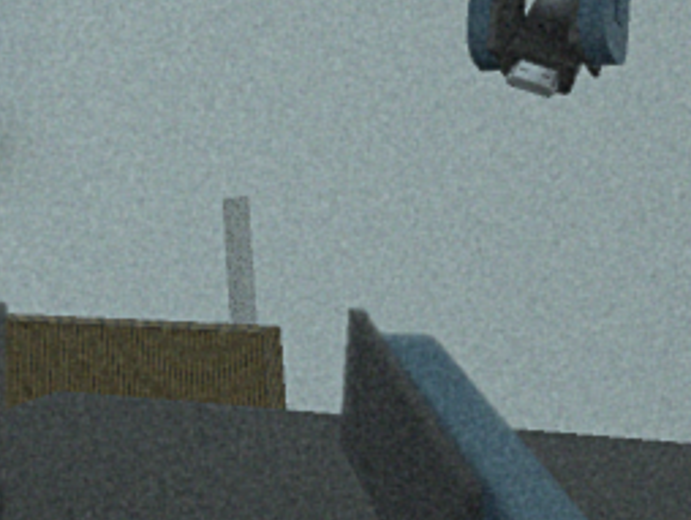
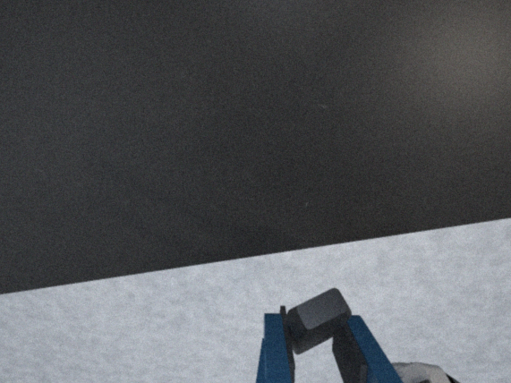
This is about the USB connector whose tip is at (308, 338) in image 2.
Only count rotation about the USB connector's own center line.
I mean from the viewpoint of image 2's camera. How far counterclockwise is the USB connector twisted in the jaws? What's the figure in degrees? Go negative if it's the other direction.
26
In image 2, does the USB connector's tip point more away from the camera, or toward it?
Away
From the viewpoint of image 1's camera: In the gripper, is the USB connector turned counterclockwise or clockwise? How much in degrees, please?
Clockwise, 26 degrees
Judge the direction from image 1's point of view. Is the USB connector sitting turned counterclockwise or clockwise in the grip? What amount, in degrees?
Clockwise, 26 degrees
